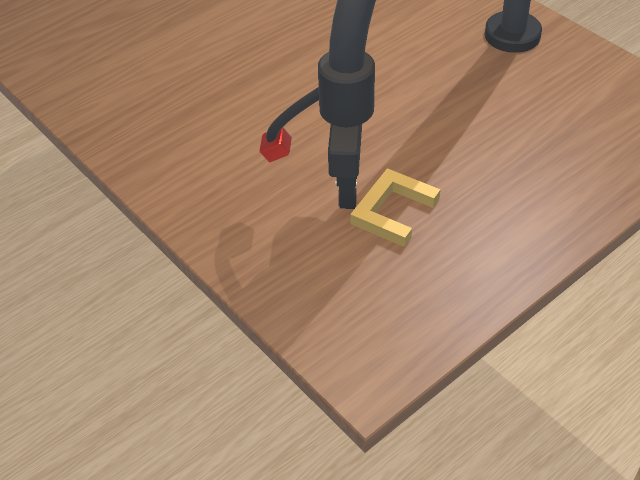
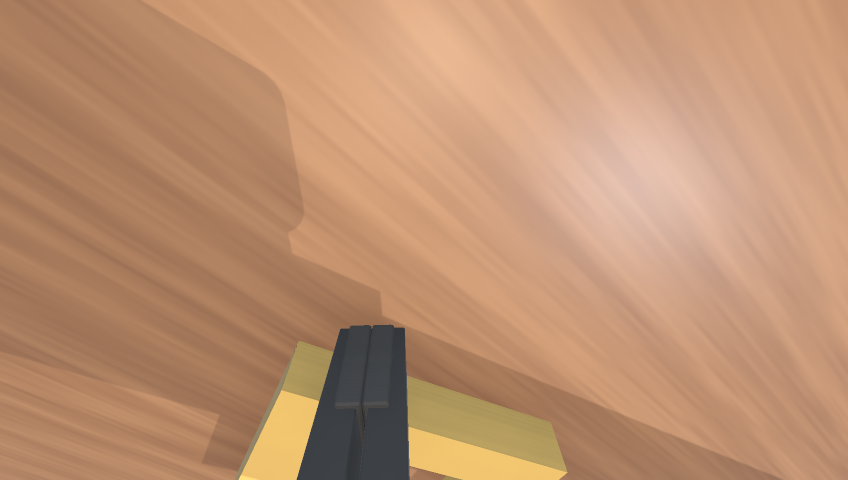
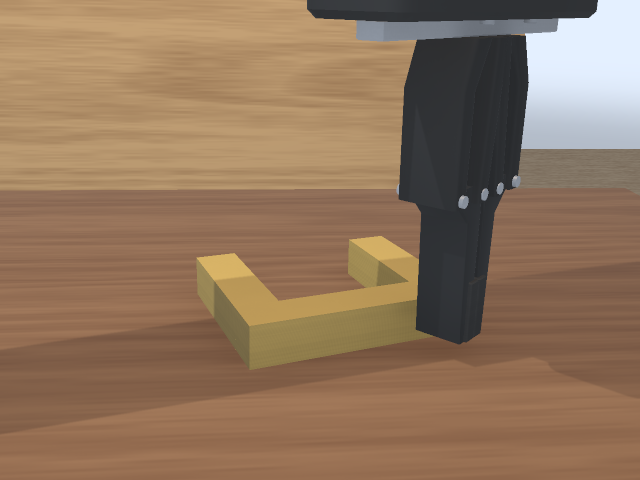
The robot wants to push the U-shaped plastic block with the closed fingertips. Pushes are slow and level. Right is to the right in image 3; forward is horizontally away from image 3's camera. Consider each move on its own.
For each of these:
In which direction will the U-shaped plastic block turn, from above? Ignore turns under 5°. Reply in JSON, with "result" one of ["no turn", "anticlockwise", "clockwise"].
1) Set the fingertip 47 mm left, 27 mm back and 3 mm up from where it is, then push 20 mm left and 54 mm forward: {"result": "clockwise"}
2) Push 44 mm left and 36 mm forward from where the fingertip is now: {"result": "anticlockwise"}
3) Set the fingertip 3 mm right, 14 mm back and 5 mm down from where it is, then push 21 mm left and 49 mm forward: {"result": "anticlockwise"}
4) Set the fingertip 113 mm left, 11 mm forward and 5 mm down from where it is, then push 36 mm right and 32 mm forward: {"result": "clockwise"}
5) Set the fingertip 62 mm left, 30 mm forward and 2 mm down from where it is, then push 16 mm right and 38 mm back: {"result": "anticlockwise"}
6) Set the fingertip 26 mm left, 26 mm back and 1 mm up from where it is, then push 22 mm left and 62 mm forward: {"result": "no turn"}
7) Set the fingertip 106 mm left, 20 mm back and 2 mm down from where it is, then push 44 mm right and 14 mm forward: {"result": "anticlockwise"}
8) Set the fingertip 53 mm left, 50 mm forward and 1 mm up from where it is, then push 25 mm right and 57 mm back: {"result": "no turn"}
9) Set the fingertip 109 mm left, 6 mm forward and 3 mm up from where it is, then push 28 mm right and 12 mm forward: {"result": "no turn"}
